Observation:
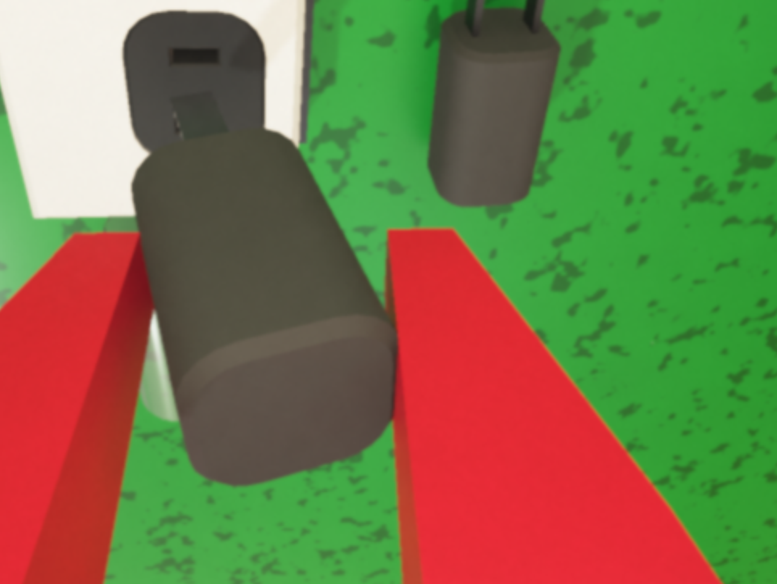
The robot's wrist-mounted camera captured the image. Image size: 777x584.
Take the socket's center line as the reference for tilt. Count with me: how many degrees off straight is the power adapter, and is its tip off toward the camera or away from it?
3 degrees, away from the camera.

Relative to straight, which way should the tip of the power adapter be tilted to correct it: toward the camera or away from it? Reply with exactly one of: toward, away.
toward

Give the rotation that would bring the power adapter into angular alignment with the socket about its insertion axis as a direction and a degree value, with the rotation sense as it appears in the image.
clockwise 5 deg

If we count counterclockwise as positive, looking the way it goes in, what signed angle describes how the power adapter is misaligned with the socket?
5°

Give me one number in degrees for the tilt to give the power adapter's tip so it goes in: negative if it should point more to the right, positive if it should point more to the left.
-10°

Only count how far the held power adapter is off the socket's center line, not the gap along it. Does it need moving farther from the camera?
No.

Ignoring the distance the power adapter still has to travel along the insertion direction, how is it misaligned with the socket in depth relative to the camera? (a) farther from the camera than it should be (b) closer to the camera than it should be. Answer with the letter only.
a
